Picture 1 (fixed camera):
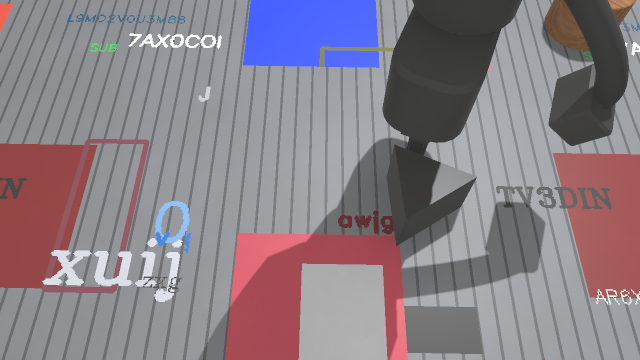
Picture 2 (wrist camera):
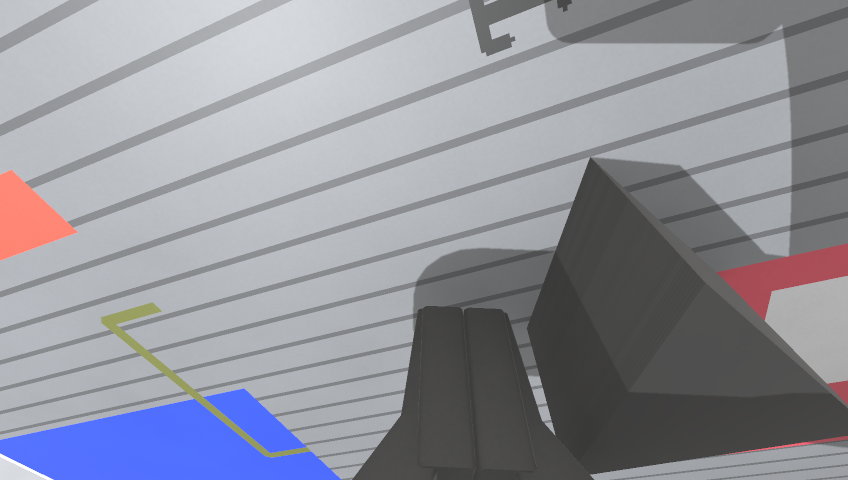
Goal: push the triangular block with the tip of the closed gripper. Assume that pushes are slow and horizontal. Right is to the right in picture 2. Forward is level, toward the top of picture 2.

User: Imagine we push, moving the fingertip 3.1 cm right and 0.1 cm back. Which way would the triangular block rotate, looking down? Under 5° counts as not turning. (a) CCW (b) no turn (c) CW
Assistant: a

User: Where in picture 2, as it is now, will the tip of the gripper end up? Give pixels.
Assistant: (585, 328)

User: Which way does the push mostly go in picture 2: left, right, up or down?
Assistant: right

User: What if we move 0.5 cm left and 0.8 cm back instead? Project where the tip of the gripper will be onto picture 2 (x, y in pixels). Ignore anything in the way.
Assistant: (438, 345)

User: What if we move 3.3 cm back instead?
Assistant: (454, 400)
